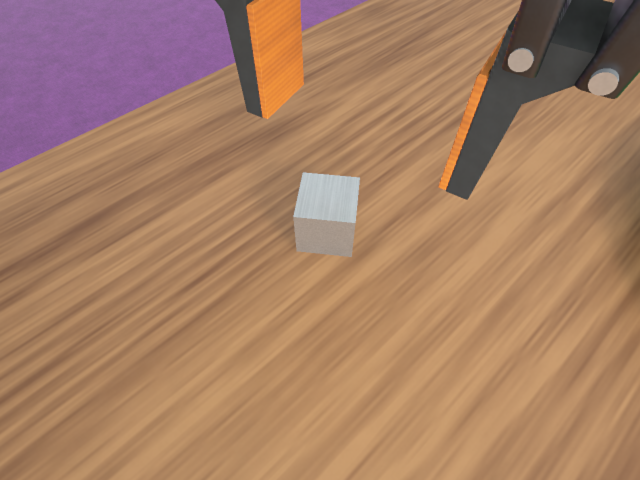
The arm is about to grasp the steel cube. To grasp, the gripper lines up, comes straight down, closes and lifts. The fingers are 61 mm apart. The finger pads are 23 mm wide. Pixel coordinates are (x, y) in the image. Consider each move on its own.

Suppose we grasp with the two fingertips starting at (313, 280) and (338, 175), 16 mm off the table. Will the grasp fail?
No.

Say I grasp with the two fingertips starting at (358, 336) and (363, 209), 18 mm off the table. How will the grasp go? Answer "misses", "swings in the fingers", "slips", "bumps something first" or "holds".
bumps something first

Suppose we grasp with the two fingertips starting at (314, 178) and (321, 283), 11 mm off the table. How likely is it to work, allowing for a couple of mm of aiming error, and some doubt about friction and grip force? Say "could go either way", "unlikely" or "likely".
likely
